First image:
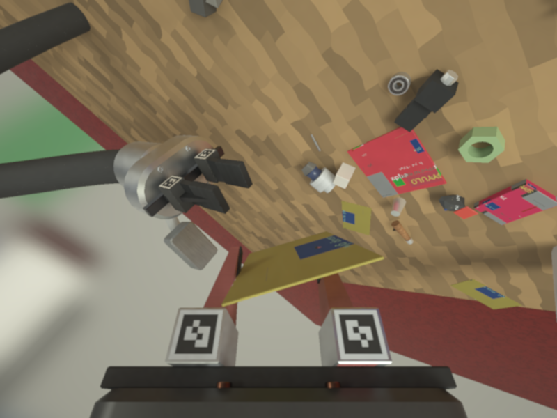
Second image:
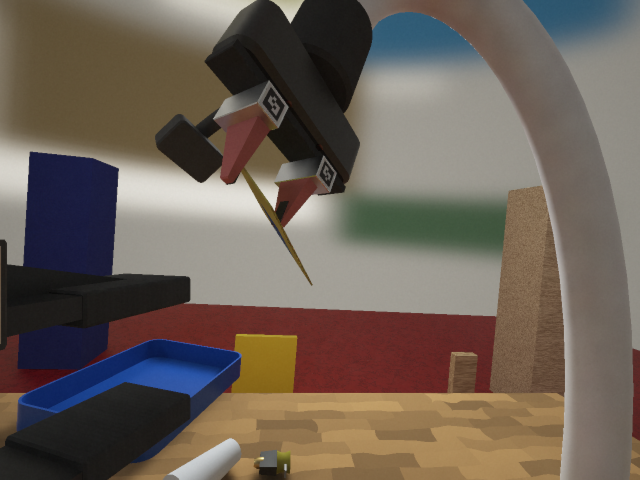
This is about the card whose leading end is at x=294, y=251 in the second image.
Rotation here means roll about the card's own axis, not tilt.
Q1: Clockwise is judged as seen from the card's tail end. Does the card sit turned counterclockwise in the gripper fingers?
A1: yes

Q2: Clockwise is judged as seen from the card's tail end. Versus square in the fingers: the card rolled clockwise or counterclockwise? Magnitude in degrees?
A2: counterclockwise, 16 degrees

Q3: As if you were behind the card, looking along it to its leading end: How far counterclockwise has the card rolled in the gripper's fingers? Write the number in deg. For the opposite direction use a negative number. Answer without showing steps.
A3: +16

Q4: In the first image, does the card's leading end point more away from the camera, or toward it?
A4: away
